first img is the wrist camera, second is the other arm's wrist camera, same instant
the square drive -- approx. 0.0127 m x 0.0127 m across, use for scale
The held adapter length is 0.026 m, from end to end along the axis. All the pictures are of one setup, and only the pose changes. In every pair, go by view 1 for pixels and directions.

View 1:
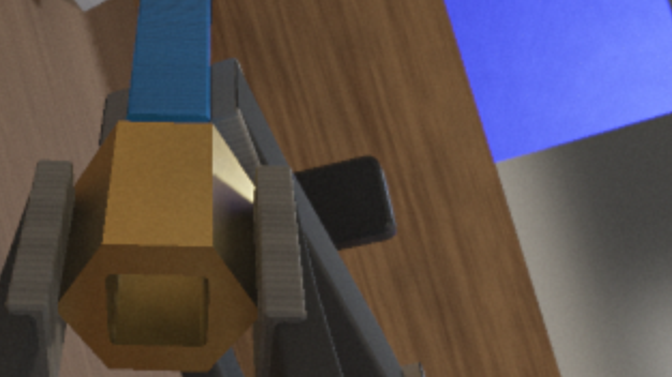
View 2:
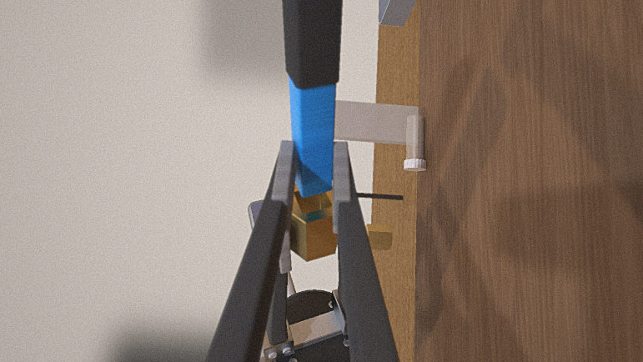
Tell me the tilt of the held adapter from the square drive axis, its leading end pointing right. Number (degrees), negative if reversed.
0
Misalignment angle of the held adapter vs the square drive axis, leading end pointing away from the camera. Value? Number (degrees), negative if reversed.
0
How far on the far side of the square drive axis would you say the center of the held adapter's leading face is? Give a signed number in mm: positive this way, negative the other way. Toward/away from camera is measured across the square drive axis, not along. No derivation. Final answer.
0
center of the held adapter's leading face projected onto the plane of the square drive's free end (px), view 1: [167, 147]

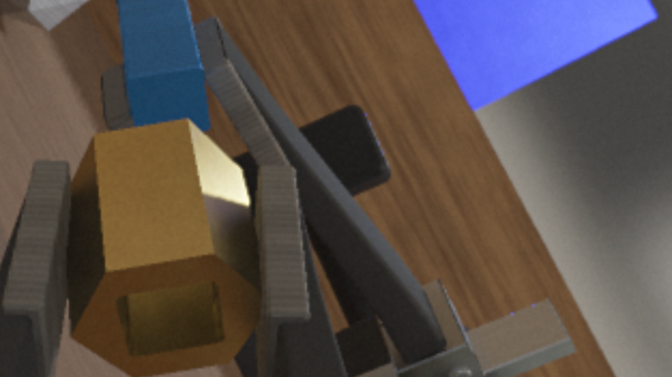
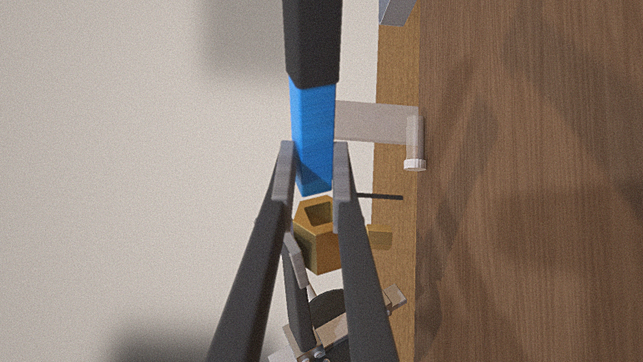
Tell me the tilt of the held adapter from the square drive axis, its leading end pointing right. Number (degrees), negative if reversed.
0
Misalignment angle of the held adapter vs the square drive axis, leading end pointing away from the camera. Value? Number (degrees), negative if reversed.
-6
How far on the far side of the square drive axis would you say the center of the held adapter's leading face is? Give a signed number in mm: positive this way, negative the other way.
-1
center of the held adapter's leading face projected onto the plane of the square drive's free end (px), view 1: [141, 103]

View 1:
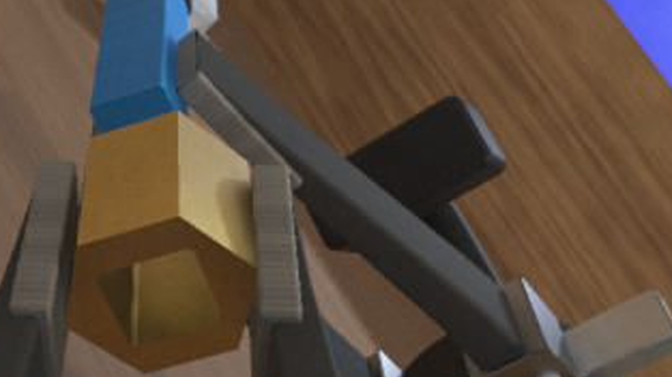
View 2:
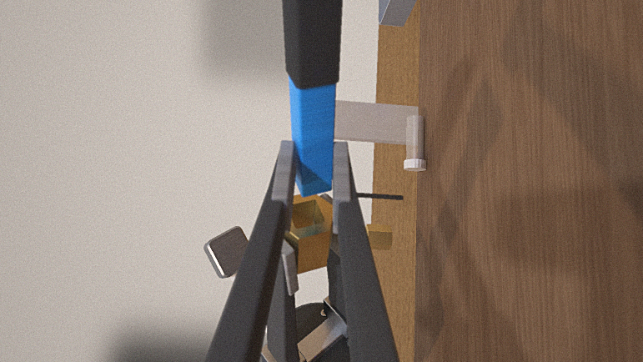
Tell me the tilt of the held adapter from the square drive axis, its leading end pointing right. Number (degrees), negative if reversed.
-1
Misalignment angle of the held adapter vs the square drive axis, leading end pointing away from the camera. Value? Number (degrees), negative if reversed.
3
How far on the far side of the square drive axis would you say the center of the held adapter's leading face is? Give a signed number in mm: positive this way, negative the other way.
0
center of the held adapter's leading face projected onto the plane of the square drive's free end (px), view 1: [163, 130]

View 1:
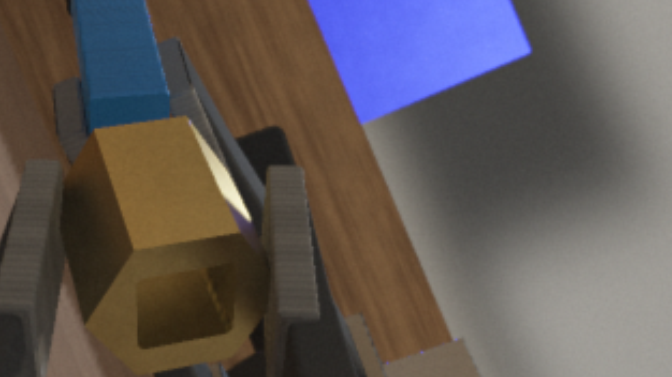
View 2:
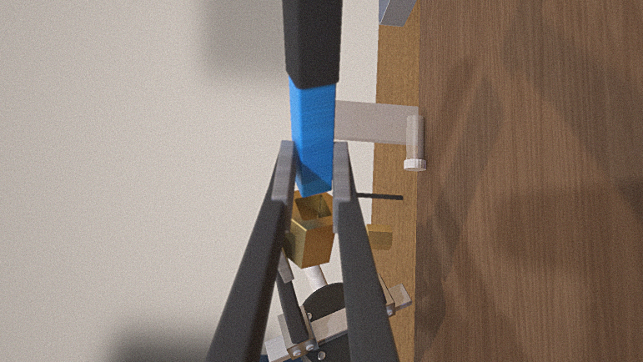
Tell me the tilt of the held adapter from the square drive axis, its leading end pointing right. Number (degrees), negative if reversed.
-6
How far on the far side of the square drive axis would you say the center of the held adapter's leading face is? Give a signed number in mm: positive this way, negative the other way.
0
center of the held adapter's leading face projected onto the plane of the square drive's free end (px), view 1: [129, 128]

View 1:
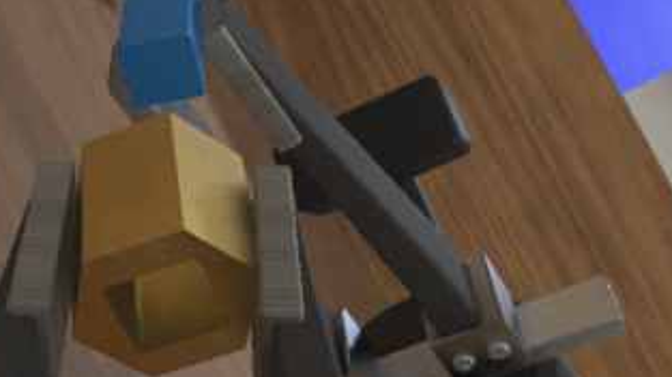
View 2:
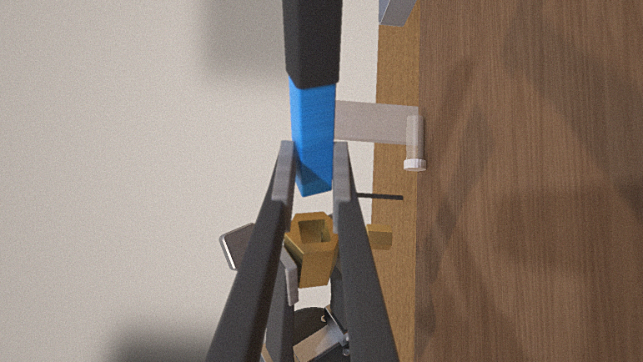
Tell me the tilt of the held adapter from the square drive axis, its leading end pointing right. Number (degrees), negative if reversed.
-6
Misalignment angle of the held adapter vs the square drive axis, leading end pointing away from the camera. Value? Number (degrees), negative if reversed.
2
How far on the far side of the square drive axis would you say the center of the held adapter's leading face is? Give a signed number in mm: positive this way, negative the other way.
2
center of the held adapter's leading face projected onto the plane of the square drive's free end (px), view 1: [163, 81]
